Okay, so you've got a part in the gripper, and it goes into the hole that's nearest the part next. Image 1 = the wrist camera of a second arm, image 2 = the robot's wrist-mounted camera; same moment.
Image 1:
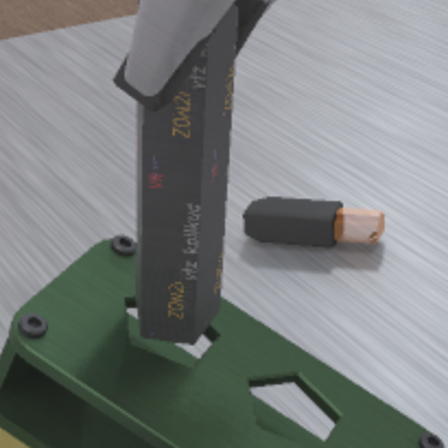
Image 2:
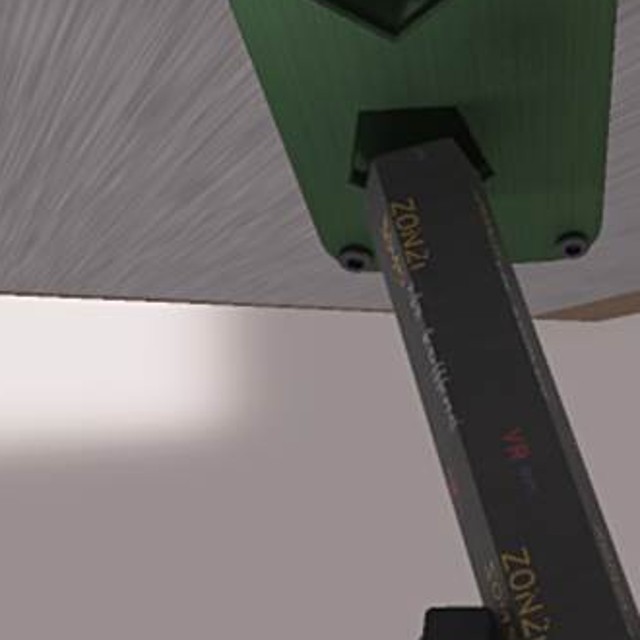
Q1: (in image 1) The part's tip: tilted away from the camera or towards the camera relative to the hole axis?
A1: Away
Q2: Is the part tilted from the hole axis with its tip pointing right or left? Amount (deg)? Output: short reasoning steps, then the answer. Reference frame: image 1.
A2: Tip at [174, 317]
50 mm back along its center line: [180, 150]
If it were straight, that would be at [260, 146]
The difference has a component of 68.8 px left
At about 4.85 px/mm, that's 68.8 / 4.85 = 14.2 mm
Its back end leans asin(14.2 / 50) = 16° that way, so its tip points right
=> 16° right
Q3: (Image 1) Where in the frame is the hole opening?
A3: [170, 327]
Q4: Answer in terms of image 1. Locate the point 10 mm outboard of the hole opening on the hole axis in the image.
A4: [185, 295]
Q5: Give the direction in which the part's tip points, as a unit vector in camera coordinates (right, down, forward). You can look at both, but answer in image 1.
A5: [-0.10, 0.79, 0.61]
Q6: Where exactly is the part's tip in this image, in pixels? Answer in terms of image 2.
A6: [417, 173]
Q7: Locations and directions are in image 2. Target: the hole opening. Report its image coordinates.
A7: [418, 160]
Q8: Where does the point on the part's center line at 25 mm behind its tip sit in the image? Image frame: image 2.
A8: [463, 312]
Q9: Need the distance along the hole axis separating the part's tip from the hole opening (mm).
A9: 2.9
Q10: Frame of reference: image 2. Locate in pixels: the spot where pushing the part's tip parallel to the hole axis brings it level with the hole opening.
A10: [417, 160]
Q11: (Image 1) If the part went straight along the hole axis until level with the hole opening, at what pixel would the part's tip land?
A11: [170, 326]
